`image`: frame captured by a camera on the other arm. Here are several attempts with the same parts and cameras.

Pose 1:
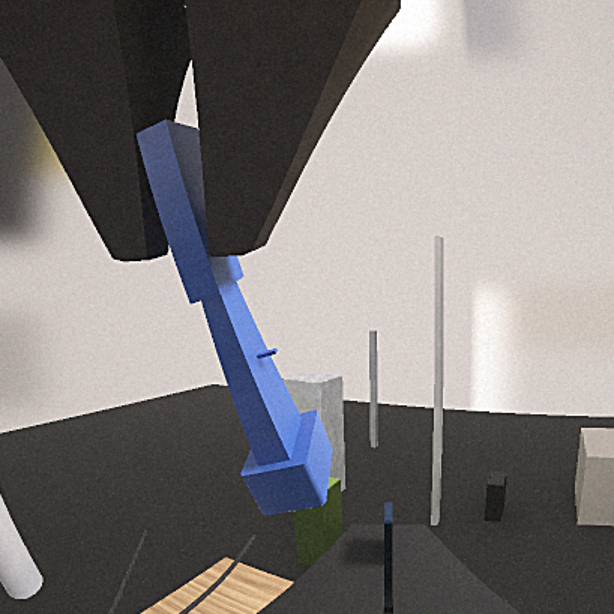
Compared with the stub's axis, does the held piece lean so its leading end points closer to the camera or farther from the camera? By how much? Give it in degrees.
Farther, 10°
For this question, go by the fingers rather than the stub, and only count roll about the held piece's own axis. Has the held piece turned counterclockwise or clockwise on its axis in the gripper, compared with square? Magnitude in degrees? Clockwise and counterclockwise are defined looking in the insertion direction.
Counterclockwise, 2°

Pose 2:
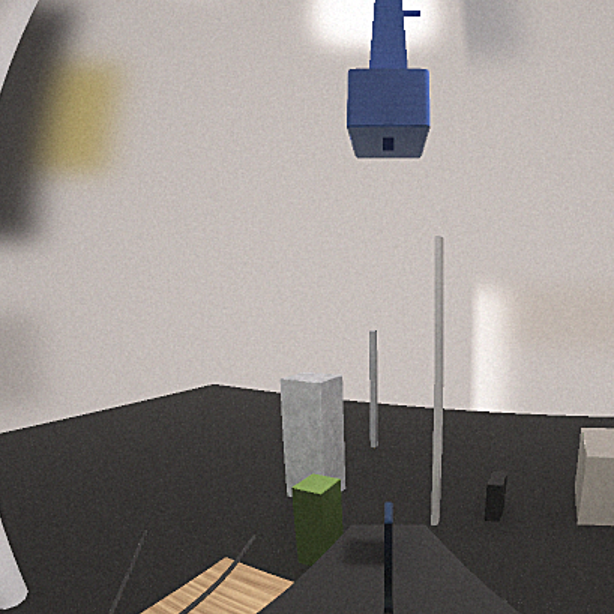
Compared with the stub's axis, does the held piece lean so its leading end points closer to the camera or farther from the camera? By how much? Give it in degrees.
0°

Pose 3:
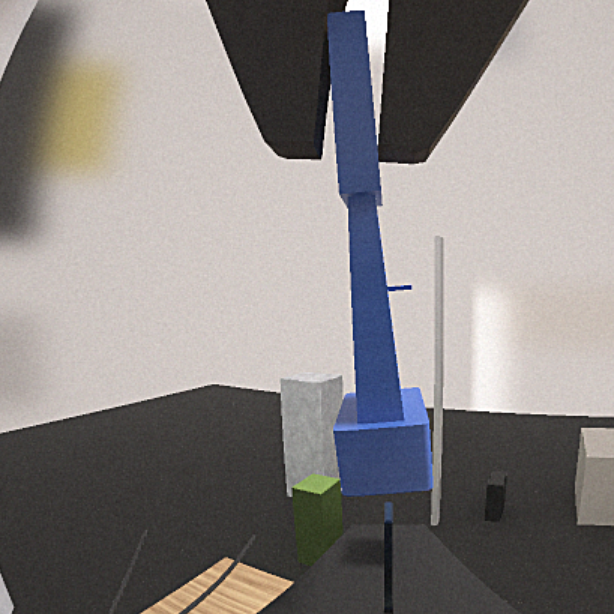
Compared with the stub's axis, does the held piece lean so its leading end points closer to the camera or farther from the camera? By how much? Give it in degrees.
0°
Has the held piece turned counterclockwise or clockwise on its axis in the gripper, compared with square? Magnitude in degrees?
0°

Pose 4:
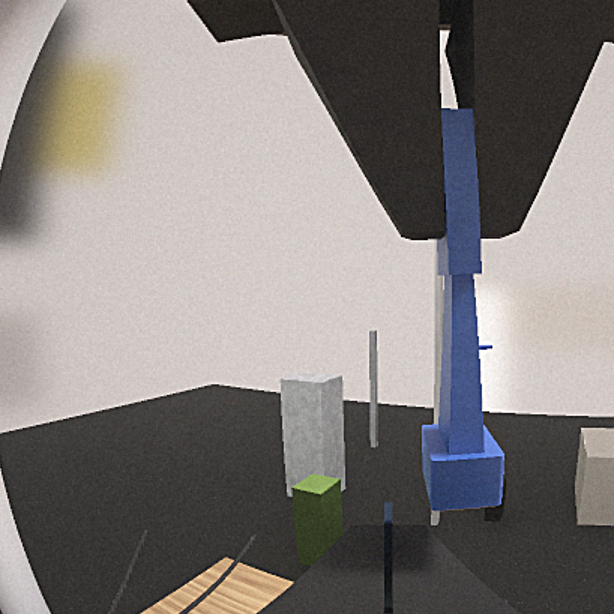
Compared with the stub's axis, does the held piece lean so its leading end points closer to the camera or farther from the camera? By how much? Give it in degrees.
0°
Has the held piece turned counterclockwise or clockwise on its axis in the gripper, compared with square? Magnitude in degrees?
Counterclockwise, 1°

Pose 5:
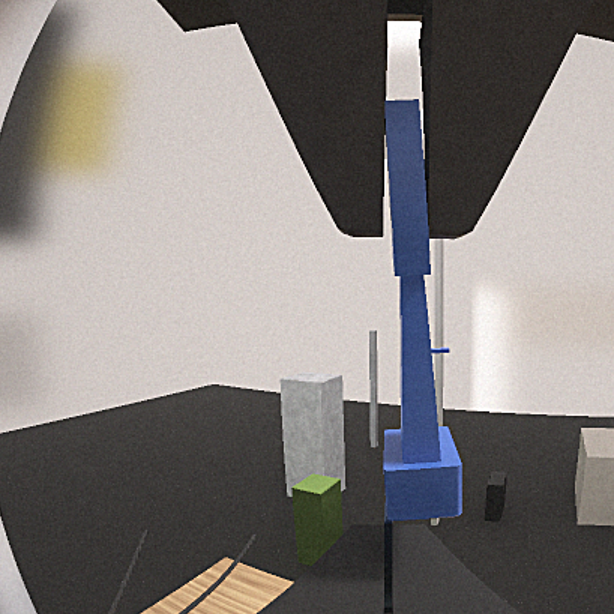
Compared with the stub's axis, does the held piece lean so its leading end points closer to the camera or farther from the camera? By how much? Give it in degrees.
Farther, 1°
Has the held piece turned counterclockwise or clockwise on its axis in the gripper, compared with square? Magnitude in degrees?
0°

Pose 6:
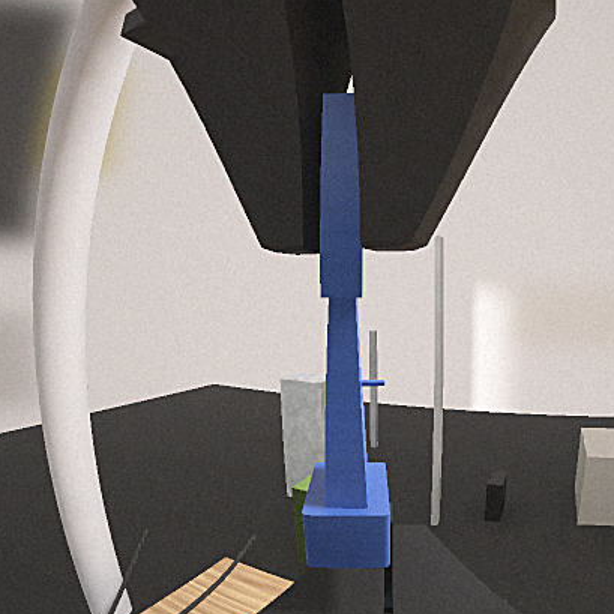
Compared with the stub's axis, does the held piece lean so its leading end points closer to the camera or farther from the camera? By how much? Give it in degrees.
0°
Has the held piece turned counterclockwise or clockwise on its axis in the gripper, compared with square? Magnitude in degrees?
Counterclockwise, 21°

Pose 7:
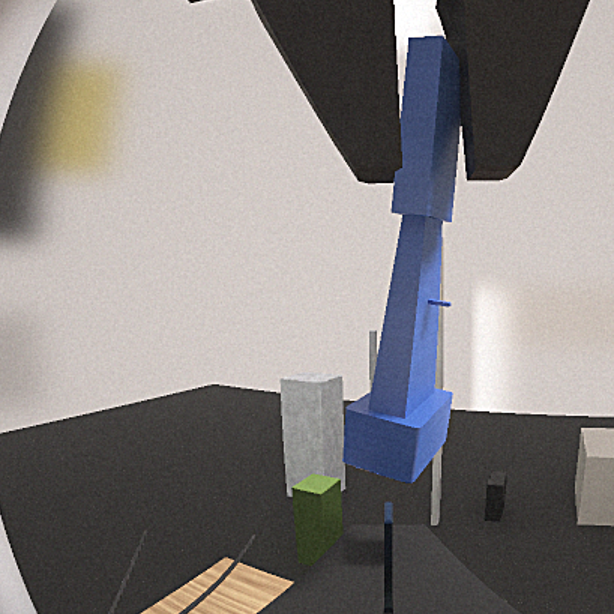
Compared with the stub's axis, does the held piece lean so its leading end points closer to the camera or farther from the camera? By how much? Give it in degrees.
Farther, 5°
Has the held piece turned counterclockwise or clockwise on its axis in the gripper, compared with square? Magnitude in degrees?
Clockwise, 24°

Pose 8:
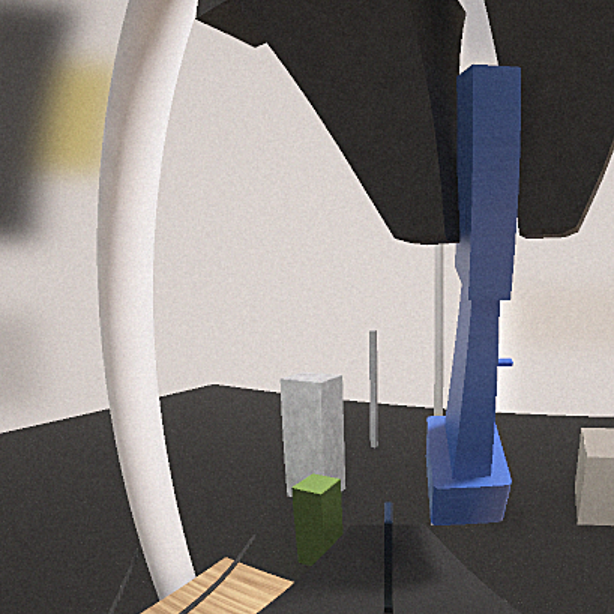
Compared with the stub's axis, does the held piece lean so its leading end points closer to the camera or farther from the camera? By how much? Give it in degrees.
Farther, 20°
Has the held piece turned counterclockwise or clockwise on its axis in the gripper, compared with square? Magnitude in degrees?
Counterclockwise, 23°
